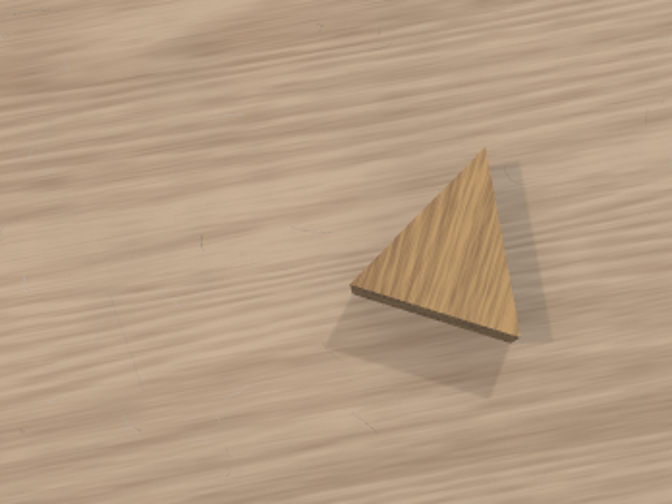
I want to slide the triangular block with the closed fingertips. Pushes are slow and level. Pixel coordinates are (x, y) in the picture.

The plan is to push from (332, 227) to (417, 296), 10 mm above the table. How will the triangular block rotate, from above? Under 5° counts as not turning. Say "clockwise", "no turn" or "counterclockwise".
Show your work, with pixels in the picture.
In the picture, it goes mostly right.
The center of mass is at (449, 261).
The push's line passes below the center of mass.
Pushing right, below the center of mass, turns it counterclockwise.
Answer: counterclockwise
